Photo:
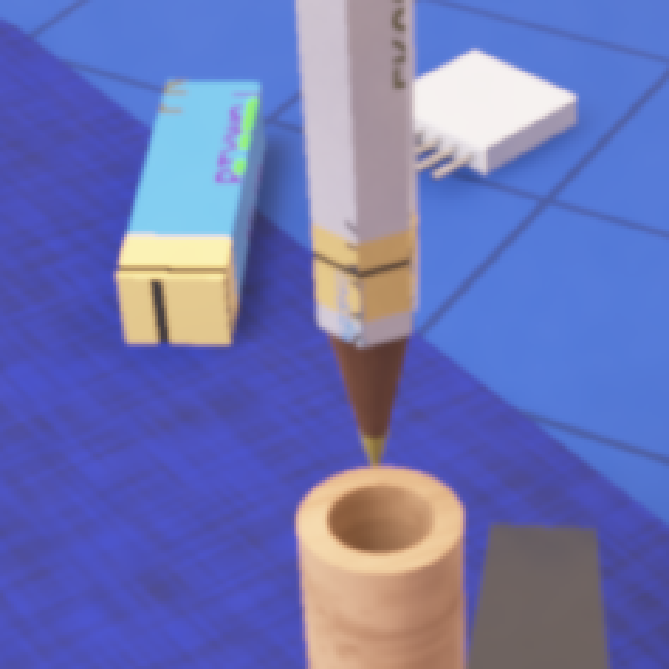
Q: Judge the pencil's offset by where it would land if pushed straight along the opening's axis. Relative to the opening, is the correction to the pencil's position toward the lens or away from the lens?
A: Away from the lens
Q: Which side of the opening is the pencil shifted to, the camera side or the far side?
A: The camera side, 1 mm.
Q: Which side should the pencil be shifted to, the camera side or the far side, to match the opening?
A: The far side, 1 mm.
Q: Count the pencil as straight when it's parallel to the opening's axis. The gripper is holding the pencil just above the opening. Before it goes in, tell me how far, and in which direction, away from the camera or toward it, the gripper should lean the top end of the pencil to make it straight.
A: 6 degrees, away from the camera
